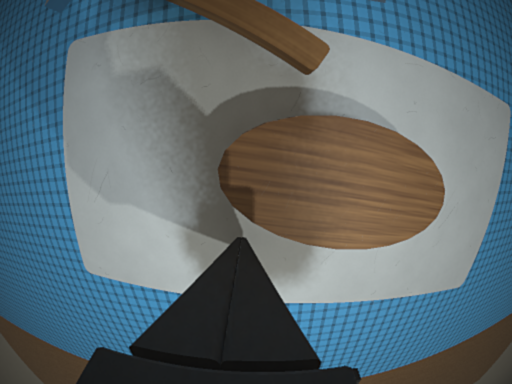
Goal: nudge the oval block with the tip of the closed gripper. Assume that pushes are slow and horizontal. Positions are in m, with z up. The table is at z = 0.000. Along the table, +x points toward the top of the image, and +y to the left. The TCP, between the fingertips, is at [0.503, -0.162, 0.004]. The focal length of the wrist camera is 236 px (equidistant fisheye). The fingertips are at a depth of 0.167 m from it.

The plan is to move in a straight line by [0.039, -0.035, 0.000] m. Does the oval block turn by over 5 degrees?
Yes.
